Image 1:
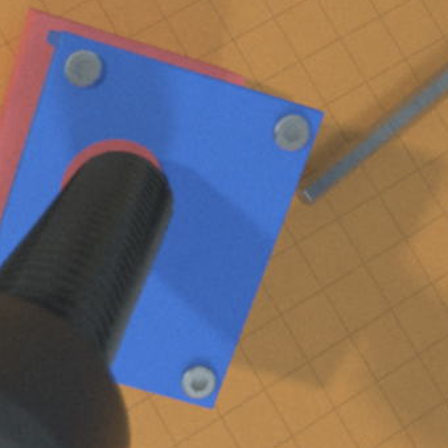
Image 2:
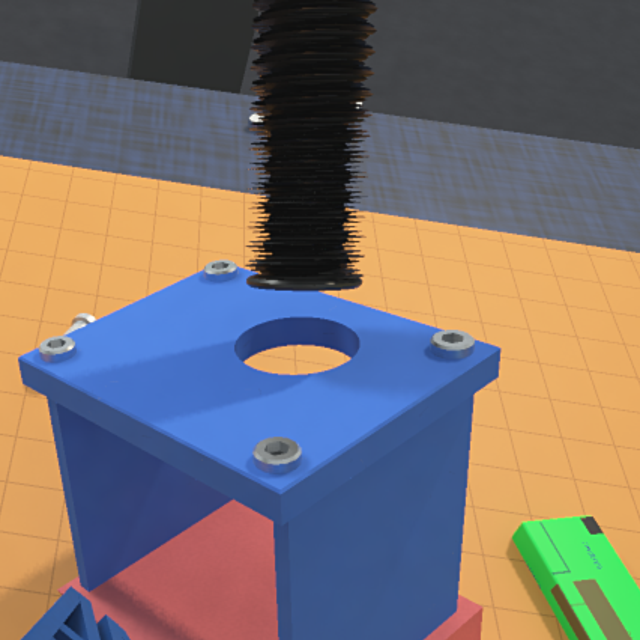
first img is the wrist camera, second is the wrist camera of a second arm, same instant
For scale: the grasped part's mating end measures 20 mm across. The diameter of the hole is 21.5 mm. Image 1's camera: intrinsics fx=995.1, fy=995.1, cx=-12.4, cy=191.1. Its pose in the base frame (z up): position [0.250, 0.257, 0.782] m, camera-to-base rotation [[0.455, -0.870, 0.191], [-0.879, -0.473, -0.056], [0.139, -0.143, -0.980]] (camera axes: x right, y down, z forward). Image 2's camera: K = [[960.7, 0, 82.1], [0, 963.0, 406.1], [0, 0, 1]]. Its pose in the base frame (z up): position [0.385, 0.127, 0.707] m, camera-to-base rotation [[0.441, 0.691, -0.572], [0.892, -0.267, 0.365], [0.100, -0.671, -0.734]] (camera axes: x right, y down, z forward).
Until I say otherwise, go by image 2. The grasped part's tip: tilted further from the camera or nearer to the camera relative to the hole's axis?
nearer

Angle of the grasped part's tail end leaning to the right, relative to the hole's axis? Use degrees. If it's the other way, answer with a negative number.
3

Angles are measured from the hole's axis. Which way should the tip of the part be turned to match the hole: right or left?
Right

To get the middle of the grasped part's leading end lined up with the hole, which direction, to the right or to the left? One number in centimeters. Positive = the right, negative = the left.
-0.14

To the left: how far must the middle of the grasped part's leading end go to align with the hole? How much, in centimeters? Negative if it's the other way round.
0.14
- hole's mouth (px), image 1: (114, 193)
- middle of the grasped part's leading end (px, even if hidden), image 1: (120, 200)
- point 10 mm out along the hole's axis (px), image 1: (123, 205)
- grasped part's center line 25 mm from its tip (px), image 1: (93, 246)
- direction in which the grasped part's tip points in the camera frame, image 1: [0.30, -0.29, 0.91]
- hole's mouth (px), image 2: (296, 344)
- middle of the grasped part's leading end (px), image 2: (303, 286)
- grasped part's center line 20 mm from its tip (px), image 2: (307, 164)
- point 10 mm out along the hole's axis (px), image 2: (294, 292)
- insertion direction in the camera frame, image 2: [0.14, 0.85, 0.50]
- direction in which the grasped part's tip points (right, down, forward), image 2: [0.01, 0.98, 0.21]
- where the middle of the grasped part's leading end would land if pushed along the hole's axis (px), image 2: (304, 343)
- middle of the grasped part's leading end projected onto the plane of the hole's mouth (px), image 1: (111, 187)
